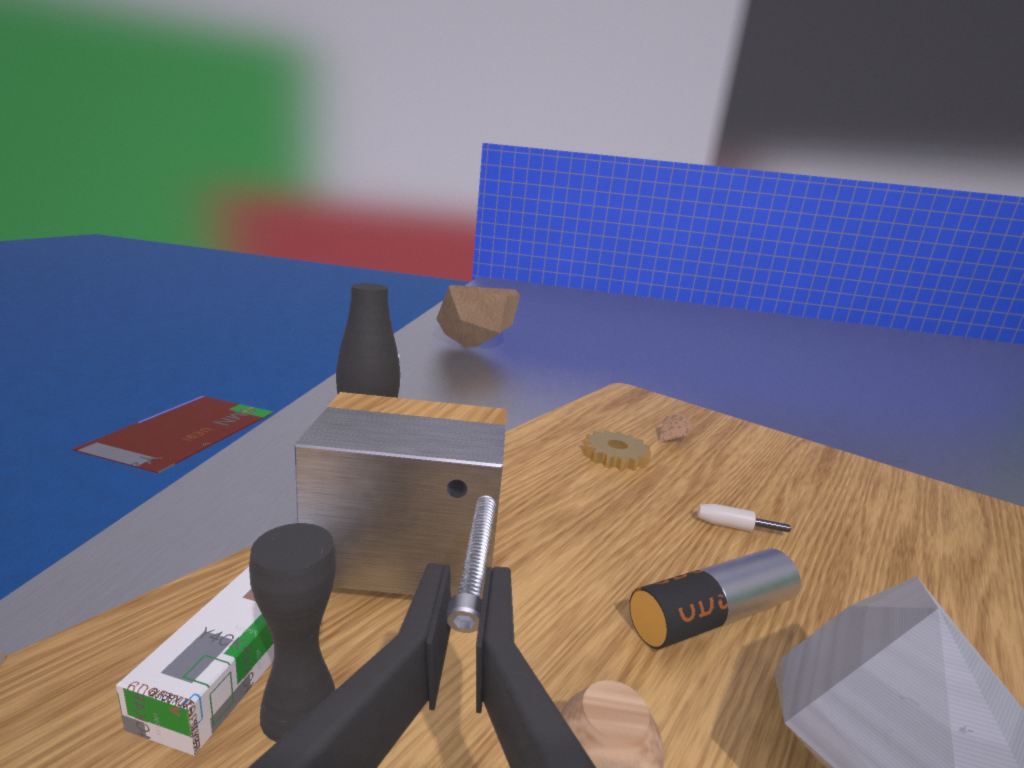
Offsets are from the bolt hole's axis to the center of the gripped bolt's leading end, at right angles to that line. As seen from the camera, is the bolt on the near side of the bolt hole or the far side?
near

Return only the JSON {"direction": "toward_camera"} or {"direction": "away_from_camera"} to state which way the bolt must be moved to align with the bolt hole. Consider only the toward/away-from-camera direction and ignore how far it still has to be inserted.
{"direction": "away_from_camera"}

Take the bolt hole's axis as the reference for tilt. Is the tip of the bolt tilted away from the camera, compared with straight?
No

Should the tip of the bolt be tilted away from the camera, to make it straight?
Yes

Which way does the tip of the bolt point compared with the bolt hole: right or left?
Right

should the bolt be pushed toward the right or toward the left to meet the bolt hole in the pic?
toward the left

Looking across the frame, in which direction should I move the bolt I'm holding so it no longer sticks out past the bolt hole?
To the left.
